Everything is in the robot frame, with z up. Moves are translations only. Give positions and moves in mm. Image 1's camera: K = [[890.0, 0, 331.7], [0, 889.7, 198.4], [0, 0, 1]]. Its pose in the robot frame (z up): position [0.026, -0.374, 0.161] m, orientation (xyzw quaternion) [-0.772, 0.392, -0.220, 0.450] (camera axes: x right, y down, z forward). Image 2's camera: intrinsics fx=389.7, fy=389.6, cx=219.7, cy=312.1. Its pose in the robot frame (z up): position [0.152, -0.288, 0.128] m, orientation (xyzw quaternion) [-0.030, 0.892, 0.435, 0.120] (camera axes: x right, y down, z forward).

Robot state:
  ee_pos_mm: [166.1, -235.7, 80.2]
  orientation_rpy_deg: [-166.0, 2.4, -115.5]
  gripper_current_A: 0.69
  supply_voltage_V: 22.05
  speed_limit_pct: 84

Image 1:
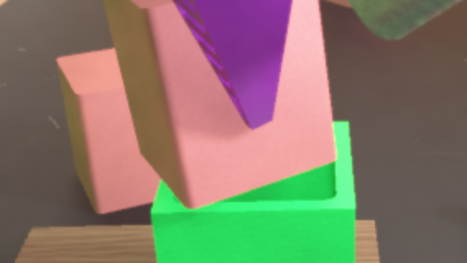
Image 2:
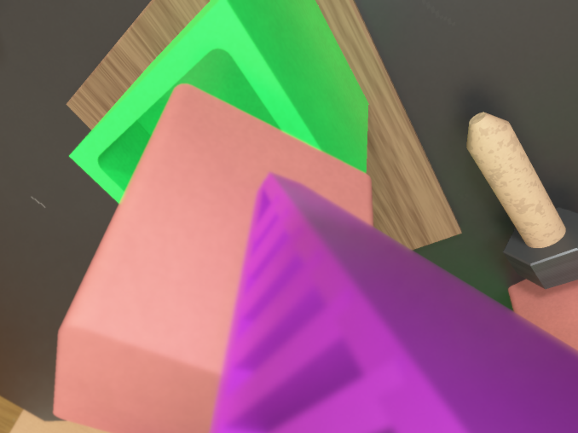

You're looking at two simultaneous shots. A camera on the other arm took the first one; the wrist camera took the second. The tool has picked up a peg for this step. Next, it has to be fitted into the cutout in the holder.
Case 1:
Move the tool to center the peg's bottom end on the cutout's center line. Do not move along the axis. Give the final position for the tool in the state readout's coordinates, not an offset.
[173.0, -236.9, 80.2]
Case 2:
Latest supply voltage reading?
22.05 V
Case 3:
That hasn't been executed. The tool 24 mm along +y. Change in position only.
[0.0, 24.0, 0.0]
